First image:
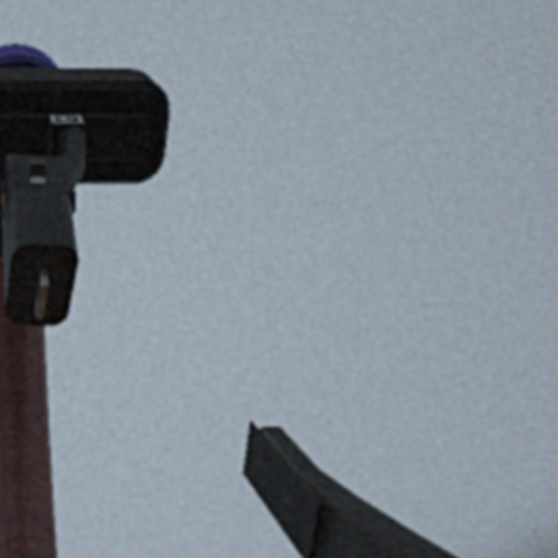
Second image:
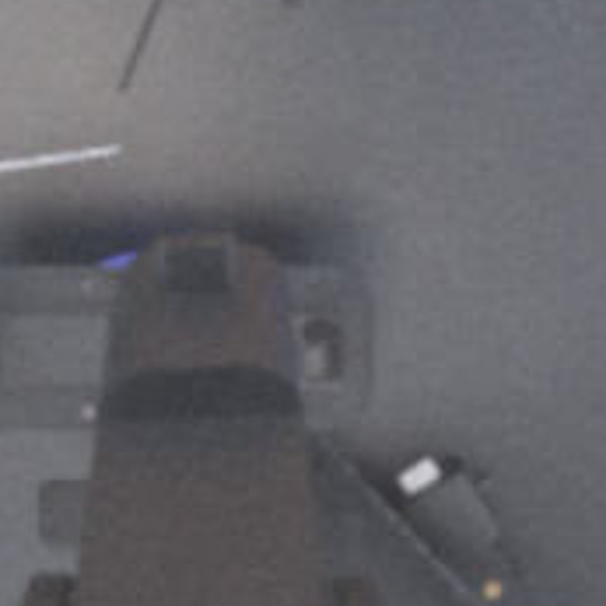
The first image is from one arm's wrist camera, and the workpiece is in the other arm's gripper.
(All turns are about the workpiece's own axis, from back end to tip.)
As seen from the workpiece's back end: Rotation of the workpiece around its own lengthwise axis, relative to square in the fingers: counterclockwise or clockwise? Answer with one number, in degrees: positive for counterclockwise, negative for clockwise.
4

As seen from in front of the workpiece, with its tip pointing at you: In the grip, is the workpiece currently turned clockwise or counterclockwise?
Clockwise

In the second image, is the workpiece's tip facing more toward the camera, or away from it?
Away
